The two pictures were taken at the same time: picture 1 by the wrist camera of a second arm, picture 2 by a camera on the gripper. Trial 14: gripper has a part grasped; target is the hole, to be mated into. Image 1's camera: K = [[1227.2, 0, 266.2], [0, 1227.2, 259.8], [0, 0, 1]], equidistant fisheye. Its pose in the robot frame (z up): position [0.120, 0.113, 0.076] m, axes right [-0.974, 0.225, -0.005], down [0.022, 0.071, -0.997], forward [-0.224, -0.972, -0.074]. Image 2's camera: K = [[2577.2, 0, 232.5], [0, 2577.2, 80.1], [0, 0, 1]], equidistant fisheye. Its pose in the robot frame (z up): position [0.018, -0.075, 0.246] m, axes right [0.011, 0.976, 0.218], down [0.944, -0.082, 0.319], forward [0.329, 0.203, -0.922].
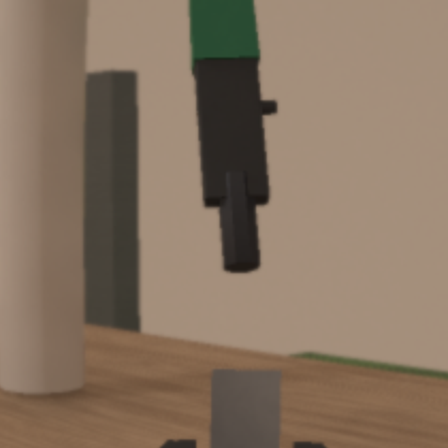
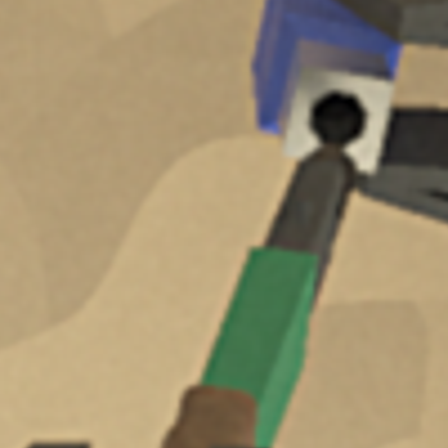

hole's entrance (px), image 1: (246, 371)
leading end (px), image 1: (242, 267)
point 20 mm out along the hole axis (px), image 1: (250, 200)
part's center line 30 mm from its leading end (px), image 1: (223, 41)
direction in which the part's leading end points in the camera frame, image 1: [0.08, 0.95, -0.30]
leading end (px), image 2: (330, 169)
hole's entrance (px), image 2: (338, 119)
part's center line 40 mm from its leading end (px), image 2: (245, 390)
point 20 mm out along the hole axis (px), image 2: (353, 192)
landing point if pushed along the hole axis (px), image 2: (322, 126)
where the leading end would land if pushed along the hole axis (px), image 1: (239, 371)
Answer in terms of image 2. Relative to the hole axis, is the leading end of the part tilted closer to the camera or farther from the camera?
closer
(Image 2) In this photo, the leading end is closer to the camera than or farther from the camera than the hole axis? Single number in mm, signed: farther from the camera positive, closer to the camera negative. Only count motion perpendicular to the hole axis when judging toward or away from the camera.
0
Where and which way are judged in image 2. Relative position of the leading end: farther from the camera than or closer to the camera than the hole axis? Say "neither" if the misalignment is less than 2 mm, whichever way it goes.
neither
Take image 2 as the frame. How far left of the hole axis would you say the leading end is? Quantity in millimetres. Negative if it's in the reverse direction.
1
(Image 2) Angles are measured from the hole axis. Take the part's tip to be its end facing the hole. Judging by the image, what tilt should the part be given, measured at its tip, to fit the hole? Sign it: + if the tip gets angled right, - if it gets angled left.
-11°
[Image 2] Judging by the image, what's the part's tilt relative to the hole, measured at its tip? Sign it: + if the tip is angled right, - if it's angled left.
11°
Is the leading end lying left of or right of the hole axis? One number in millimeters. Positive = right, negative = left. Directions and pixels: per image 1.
-1
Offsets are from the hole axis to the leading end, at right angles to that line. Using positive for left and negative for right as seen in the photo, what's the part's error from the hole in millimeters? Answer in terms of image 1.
+1 mm
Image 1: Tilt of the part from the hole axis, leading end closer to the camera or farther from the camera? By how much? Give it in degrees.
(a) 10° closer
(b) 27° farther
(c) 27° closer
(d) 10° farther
a
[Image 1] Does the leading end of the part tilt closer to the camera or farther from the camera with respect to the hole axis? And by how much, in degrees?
closer, 10°
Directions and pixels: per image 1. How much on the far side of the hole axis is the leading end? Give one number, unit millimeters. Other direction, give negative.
1
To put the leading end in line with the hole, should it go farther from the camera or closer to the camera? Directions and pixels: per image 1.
closer
